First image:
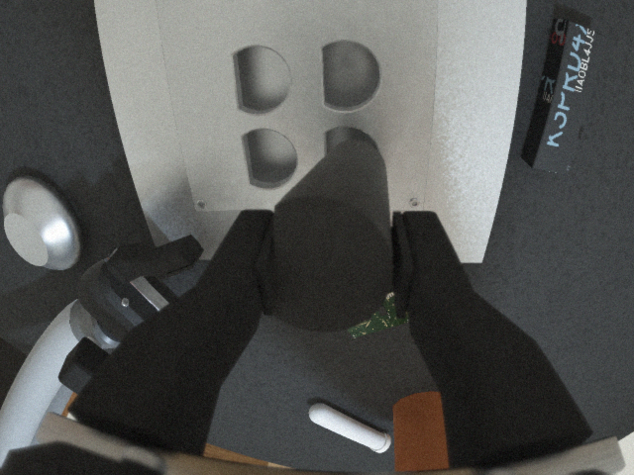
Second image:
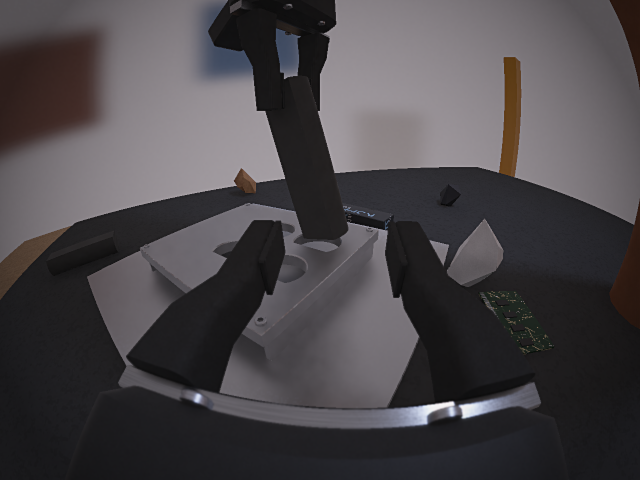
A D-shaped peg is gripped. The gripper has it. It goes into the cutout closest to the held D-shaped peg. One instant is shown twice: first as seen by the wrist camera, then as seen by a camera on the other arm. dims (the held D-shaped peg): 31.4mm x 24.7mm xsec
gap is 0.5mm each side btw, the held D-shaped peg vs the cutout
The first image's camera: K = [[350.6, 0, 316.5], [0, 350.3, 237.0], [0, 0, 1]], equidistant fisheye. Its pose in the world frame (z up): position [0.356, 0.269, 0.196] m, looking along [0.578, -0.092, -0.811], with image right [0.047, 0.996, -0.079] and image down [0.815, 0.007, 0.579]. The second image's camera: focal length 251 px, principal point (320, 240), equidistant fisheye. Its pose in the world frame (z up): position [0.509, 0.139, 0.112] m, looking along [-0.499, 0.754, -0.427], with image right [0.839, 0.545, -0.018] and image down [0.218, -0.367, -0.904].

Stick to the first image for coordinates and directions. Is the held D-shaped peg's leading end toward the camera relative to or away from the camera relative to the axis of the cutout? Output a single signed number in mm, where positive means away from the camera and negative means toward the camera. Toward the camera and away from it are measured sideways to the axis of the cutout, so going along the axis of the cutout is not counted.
4.8
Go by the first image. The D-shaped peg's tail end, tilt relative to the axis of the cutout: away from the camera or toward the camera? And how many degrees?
toward, 14°
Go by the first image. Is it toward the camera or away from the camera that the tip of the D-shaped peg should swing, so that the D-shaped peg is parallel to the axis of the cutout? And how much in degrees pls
toward, 14°
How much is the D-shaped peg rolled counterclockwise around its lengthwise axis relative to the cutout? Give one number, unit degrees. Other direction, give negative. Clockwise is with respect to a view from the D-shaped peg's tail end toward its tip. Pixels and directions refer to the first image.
-4
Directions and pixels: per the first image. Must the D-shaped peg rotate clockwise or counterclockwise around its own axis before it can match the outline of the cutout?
counterclockwise
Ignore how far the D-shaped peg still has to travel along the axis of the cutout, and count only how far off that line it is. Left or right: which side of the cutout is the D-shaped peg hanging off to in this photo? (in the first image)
right
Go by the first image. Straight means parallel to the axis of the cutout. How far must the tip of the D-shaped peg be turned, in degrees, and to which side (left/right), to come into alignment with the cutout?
5 degrees, left
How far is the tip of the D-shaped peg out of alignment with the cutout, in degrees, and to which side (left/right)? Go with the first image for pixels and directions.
5 degrees, right
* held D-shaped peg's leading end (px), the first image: (353, 172)
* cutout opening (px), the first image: (345, 159)
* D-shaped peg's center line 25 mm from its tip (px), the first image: (349, 184)
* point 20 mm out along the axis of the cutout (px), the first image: (345, 176)
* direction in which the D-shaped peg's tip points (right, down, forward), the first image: [0.17, -0.37, 0.91]
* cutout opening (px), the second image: (317, 241)
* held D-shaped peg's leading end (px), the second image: (326, 233)
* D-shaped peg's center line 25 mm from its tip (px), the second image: (316, 198)
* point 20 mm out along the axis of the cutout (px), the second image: (316, 213)
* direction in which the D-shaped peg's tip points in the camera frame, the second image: [0.26, 0.90, 0.36]
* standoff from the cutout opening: 5.5 mm
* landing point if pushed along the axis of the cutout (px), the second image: (326, 240)
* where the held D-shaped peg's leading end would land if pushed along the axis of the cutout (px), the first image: (353, 168)
